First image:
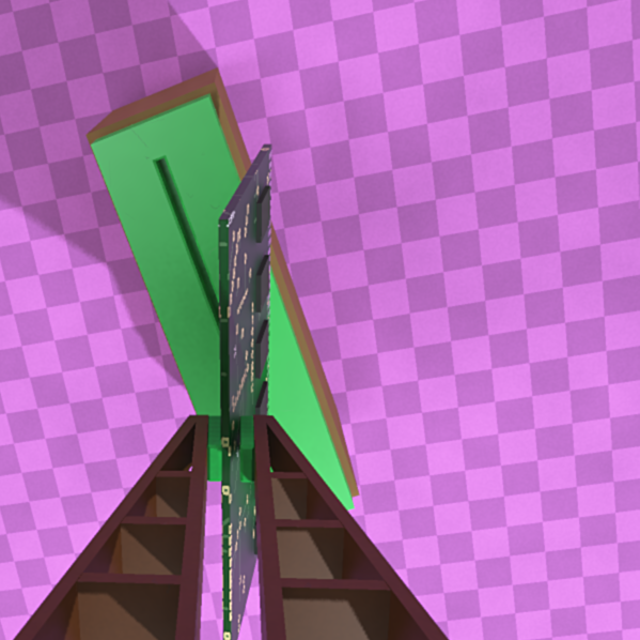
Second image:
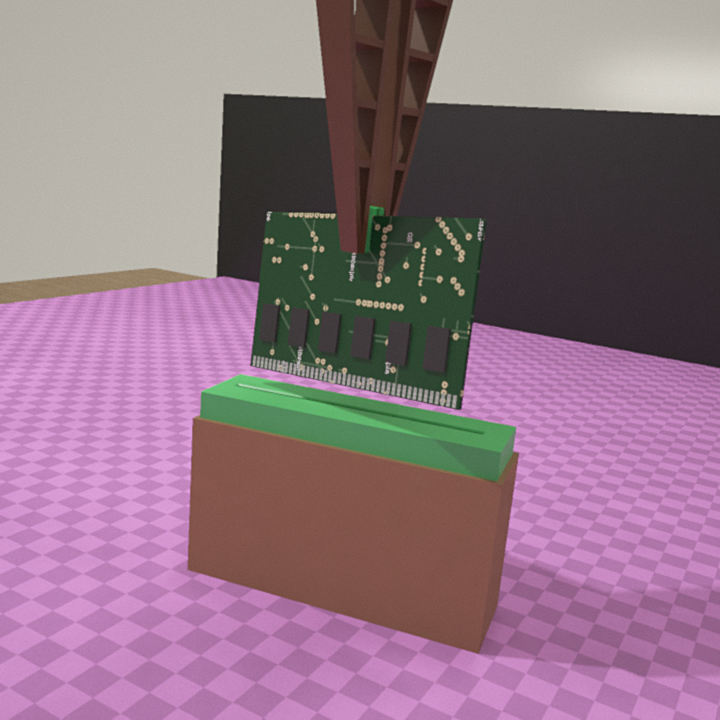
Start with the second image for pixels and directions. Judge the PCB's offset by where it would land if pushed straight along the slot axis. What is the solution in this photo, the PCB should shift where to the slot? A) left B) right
B

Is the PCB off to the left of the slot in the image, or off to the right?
It's off to the left.

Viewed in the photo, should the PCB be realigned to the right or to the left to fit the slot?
Right

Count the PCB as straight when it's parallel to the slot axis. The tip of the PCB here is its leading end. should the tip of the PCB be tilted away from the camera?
yes

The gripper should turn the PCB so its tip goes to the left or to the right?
So the tip goes to the right.

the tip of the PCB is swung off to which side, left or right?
left

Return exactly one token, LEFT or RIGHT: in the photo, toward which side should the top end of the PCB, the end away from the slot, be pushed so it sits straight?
LEFT

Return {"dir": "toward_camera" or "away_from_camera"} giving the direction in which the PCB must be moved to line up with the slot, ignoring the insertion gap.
{"dir": "away_from_camera"}

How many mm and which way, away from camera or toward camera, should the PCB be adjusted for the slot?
7.8 mm away from the camera.

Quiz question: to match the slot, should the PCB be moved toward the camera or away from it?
Away from it
